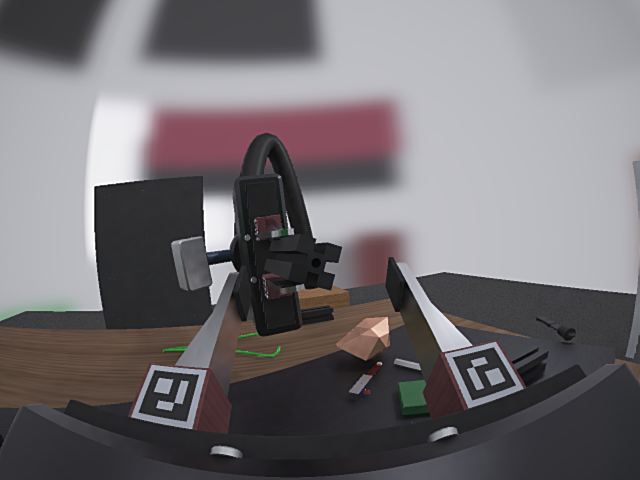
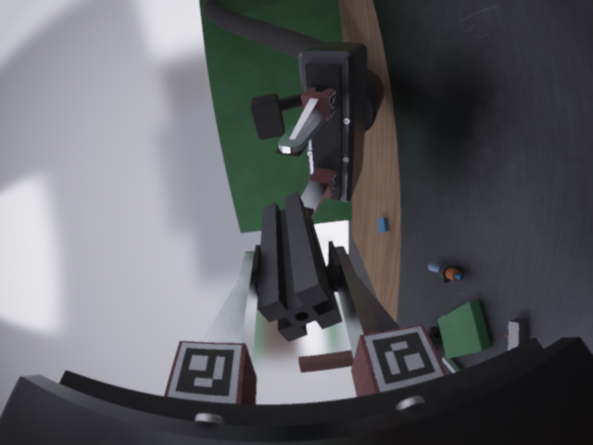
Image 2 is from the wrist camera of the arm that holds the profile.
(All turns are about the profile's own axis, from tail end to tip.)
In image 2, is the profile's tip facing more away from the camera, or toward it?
Away

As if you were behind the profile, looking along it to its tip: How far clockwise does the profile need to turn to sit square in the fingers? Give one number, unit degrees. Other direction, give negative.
25
